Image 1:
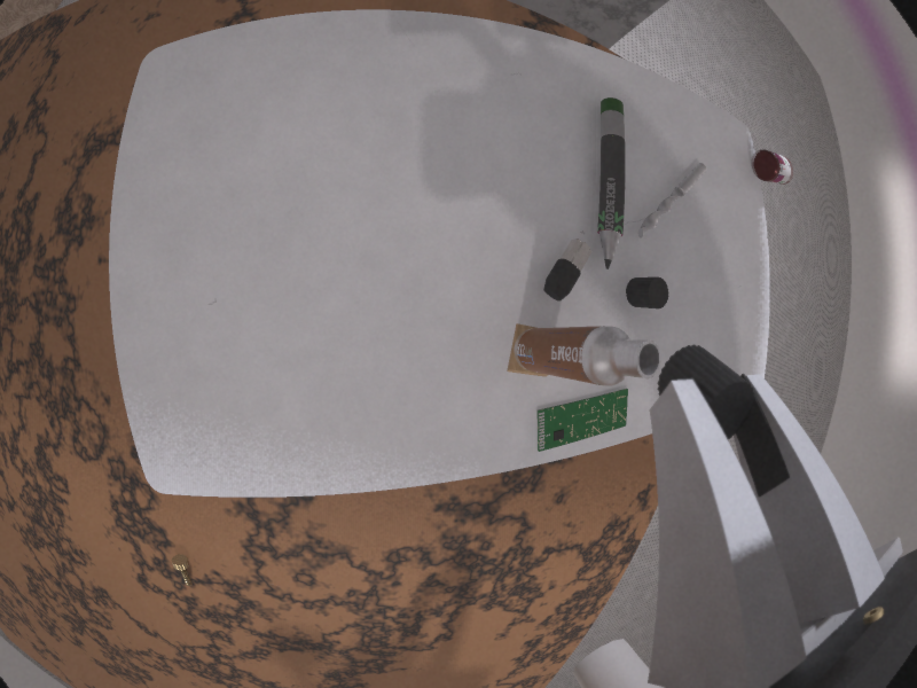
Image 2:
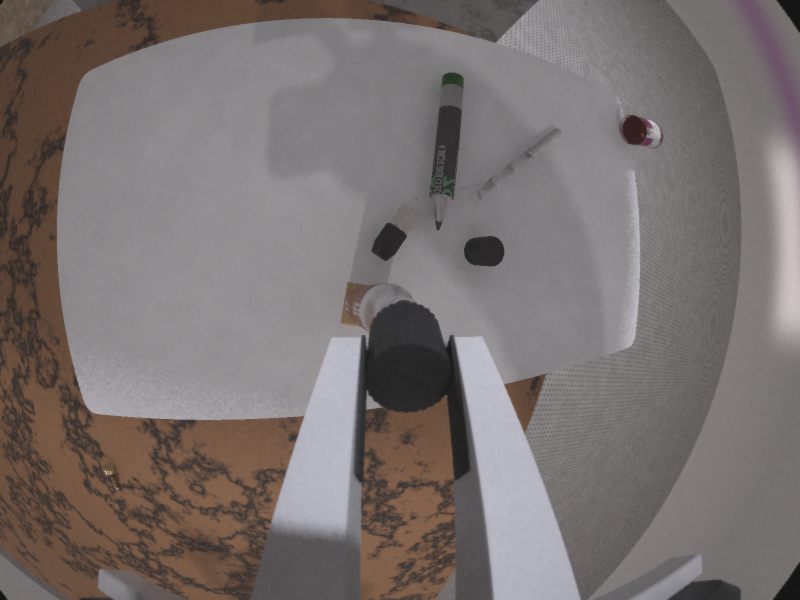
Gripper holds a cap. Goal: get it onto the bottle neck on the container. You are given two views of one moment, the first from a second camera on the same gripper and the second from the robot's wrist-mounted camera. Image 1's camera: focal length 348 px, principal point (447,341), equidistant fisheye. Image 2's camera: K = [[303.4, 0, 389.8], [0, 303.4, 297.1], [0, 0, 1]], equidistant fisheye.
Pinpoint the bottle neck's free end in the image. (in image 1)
(649,359)

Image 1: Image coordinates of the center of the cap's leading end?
(684,375)

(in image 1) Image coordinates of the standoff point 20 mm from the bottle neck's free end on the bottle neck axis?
(696,363)

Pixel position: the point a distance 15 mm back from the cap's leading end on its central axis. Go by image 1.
(714,404)

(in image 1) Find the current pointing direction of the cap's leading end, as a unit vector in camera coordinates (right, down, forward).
[0.00, -0.39, 0.92]

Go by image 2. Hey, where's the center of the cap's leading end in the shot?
(404,333)

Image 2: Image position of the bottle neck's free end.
(403,315)

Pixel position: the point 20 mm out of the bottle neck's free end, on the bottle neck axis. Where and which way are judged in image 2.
(424,320)

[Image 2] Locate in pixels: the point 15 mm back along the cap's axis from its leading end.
(407,366)

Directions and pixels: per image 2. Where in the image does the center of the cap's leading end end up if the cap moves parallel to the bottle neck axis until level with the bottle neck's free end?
(387,325)

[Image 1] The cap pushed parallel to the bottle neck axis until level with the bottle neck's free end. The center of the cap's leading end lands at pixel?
(637,369)

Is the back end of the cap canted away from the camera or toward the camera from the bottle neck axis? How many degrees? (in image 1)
11° toward

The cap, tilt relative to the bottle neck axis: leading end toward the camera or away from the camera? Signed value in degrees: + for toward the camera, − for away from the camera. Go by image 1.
-11

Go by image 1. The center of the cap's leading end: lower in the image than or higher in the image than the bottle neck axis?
lower

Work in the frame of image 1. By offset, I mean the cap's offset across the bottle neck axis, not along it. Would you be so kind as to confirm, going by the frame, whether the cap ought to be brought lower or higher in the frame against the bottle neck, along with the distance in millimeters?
Higher, 3.8 mm

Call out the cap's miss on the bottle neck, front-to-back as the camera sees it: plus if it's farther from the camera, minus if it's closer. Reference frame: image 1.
-5.2 mm

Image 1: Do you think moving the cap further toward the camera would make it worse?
Yes

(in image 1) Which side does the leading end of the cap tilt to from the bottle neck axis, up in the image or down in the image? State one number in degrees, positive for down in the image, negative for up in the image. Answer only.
-24

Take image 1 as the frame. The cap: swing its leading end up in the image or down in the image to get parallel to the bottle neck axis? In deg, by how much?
24° down

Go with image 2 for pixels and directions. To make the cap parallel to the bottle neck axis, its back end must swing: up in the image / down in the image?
up

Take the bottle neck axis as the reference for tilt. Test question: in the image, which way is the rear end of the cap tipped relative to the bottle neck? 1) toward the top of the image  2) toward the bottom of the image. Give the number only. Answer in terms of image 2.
2
